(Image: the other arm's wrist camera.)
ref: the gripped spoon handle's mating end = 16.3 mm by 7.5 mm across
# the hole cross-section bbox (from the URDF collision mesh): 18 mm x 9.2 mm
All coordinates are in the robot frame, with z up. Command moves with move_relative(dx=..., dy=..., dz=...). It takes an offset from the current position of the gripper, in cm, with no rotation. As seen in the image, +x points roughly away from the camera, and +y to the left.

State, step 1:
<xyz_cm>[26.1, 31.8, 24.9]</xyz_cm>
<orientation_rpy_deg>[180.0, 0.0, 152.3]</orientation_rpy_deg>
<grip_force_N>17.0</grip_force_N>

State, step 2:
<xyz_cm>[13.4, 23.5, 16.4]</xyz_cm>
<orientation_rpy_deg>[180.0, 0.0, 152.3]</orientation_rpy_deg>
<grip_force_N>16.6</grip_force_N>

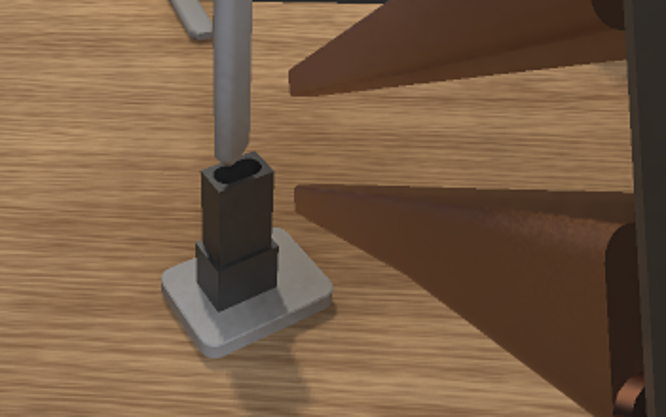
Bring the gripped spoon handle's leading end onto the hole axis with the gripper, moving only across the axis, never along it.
move_relative(dx=0.1, dy=-0.2, dz=0.0)
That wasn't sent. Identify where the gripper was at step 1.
[26.1, 31.8, 24.9]
